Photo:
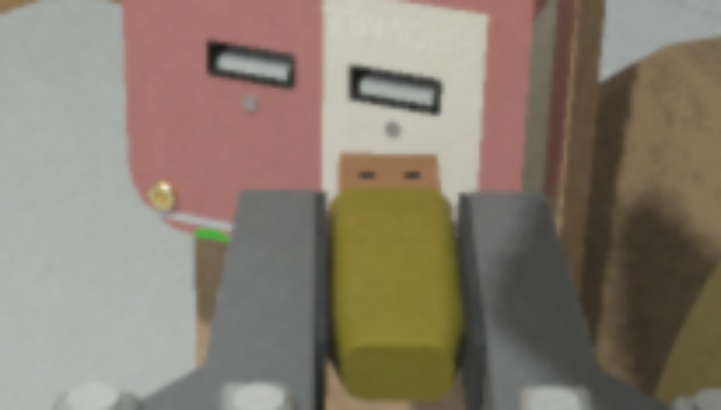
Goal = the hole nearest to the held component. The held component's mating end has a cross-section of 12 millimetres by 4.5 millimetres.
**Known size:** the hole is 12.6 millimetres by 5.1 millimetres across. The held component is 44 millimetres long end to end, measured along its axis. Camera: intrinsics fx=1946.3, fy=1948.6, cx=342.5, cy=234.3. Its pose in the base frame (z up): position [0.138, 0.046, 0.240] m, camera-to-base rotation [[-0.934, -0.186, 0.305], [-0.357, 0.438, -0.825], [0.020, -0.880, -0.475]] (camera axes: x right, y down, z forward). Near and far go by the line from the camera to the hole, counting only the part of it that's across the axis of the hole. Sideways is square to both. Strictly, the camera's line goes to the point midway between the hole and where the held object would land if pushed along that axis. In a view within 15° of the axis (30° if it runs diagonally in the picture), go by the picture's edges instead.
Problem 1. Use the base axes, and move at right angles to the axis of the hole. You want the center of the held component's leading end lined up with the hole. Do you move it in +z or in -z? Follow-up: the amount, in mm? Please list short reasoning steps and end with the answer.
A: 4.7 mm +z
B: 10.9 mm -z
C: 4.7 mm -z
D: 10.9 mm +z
Move right ≈ -5.7 mm, along [-0.82, 0.00, -0.57]
Move away from the camera ≈ -1.8 mm, along [0.57, 0.00, -0.82]
z: -5.7 × -0.57 + -1.8 × -0.82 = 4.7 mm
So: A
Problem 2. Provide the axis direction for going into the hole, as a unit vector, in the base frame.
[0.00, -1.00, 0.00]
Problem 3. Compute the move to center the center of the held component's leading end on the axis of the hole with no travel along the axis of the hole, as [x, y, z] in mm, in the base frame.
[3.7, 0.0, 4.8]
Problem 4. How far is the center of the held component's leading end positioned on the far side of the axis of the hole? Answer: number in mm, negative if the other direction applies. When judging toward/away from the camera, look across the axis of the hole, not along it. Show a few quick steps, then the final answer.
Tip at [387, 168], hole at [394, 89]
Gap along the axis ≈ 12.3 mm
Pushed straight in, it lands at [420, 129]
Its miss has a component of 12.6 px away from the camera
Scale that way ≈ 6.84 px/mm
Offset = 12.6 / 6.84 = 1.8 mm
So: +1.8
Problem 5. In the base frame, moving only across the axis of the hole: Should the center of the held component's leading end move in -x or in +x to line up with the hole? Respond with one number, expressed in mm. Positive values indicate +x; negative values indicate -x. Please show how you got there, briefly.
Move right ≈ -5.7 mm, along [-0.82, 0.00, -0.57]
Move away from the camera ≈ -1.8 mm, along [0.57, 0.00, -0.82]
x: -5.7 × -0.82 + -1.8 × 0.57 = 3.6 mm
So: +3.6
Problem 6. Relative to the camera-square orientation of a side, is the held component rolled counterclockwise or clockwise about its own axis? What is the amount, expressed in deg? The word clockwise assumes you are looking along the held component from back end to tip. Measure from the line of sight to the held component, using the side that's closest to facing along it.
4 degrees clockwise
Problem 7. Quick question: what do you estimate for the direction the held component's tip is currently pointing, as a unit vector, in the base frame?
[0.36, -0.93, 0.03]
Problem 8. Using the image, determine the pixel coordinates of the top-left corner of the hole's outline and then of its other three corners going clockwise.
[348, 63], [442, 79], [440, 116], [347, 100]
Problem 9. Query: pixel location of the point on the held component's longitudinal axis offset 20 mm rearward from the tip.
[391, 252]
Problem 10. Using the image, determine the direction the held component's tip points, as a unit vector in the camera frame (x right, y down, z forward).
[0.00, -0.50, 0.87]
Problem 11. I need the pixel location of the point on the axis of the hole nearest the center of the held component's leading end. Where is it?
[360, 128]
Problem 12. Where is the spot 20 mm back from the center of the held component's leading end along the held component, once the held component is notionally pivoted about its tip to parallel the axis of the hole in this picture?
[328, 241]
